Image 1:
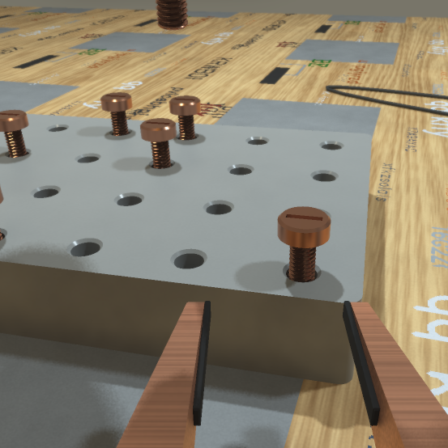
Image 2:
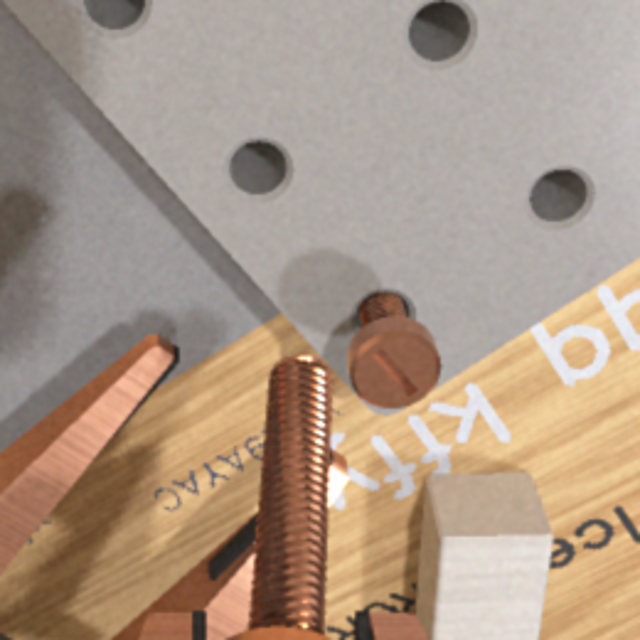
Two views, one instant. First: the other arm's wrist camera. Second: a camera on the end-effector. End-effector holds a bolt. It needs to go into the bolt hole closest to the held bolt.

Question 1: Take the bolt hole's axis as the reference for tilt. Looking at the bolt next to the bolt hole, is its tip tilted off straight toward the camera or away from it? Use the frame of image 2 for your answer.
Its tip is tilted off toward the camera.
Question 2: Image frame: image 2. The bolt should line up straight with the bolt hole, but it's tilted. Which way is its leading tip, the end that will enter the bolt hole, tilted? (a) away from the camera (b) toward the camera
b
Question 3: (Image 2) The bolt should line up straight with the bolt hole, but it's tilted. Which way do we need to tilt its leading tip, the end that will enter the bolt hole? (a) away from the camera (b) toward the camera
a
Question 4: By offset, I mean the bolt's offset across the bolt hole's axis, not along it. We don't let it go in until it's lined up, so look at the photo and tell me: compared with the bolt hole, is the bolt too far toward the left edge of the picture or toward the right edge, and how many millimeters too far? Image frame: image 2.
Toward the right edge, 3.1 mm
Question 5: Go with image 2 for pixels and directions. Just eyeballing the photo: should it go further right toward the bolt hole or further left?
It should go further left.
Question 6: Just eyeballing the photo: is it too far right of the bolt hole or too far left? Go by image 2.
It's too far right.
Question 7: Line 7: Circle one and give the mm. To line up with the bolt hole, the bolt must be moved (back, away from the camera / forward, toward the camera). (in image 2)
Back, away from the camera, 2.5 mm
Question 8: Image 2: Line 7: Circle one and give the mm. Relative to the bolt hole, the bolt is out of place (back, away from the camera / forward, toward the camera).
Forward, toward the camera, 2.5 mm
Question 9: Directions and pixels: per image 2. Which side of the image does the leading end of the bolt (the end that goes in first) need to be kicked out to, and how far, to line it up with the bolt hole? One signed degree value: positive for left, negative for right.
7°
